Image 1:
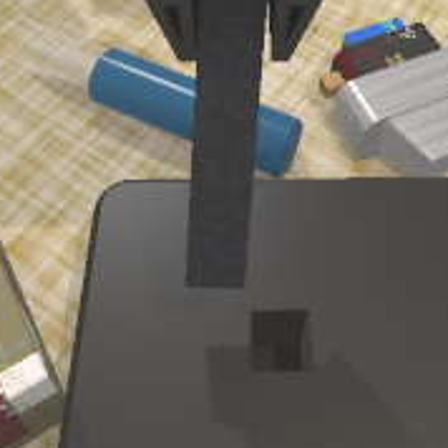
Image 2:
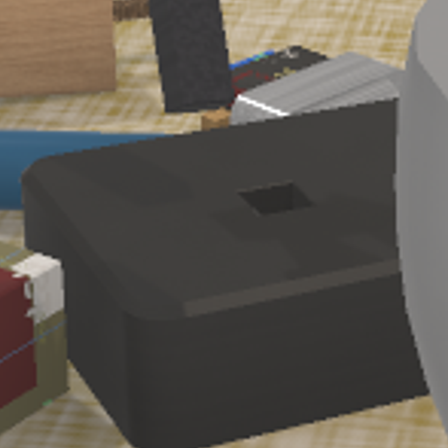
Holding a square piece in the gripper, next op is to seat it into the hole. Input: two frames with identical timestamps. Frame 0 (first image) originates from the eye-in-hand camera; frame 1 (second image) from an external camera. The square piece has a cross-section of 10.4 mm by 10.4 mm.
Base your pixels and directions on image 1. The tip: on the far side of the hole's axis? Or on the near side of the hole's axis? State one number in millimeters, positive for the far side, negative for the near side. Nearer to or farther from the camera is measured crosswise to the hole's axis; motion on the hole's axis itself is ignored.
5.0
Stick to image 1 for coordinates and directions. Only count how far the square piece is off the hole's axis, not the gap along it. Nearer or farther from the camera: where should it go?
nearer
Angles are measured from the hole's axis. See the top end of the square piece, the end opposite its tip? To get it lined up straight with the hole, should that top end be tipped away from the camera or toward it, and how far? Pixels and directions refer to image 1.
Toward the camera, 32 degrees.
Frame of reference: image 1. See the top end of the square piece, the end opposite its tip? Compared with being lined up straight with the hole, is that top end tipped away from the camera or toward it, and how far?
Away from the camera, 32 degrees.
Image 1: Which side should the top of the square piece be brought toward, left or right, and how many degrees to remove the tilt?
Left, 2°
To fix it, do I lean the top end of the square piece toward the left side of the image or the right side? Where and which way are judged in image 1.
Left side
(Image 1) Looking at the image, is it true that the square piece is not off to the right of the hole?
Yes
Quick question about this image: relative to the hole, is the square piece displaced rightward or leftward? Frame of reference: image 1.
It's displaced leftward.
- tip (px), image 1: (214, 272)
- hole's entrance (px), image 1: (281, 339)
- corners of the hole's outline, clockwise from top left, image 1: (251, 311), (307, 310), (312, 370), (252, 371)
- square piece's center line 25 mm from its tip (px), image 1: (222, 145)
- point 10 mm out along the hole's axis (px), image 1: (283, 321)
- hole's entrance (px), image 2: (276, 198)
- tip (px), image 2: (200, 108)
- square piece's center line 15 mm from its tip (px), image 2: (188, 30)
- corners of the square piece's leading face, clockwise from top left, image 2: (168, 114), (185, 106), (233, 102), (215, 110)
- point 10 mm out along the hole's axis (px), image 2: (276, 151)
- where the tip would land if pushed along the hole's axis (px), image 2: (203, 197)
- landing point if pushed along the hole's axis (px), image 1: (216, 311)
